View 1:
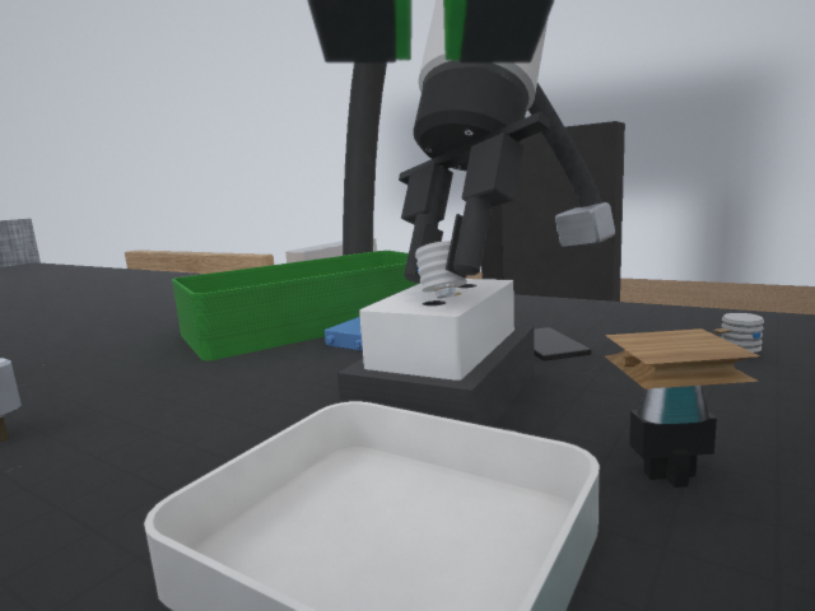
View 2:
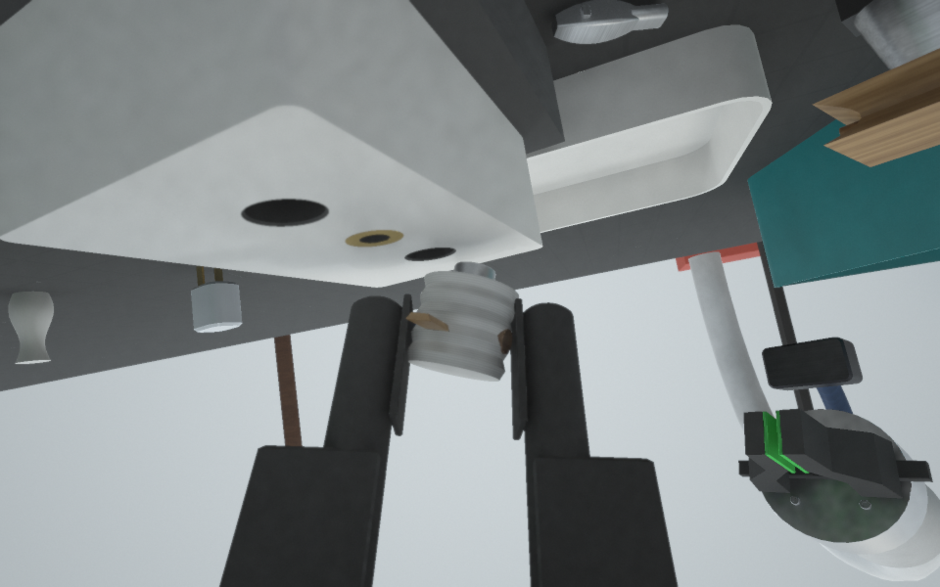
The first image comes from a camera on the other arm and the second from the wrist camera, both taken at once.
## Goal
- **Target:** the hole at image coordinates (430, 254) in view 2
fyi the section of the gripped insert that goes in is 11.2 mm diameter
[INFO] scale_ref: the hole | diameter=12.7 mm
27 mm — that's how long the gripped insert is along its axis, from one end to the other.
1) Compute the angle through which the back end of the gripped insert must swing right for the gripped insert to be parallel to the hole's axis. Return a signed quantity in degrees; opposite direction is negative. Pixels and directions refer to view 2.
21
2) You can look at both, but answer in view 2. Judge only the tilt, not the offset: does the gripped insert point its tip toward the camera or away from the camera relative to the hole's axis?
Away
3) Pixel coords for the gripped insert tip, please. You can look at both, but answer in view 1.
(446, 296)
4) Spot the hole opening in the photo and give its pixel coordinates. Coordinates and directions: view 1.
(434, 303)
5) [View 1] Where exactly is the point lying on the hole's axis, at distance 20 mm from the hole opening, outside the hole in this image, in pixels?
(432, 268)
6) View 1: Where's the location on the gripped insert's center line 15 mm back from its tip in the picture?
(441, 269)
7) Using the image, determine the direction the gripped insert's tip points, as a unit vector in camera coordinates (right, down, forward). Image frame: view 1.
[0.18, 0.97, -0.14]
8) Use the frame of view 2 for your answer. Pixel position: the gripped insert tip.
(475, 269)
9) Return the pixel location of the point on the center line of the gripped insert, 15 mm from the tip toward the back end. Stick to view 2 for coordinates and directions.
(463, 323)
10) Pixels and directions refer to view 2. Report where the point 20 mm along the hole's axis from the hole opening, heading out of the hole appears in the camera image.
(441, 329)
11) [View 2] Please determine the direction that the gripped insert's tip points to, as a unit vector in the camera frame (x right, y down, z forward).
[0.20, -0.94, 0.26]
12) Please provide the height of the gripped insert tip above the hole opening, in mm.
5.6
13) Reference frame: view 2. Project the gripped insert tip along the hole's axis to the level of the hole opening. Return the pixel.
(472, 248)
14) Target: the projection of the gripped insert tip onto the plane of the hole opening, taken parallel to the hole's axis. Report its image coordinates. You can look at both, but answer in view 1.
(446, 306)
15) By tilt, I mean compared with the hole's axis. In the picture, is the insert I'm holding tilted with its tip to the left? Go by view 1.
No
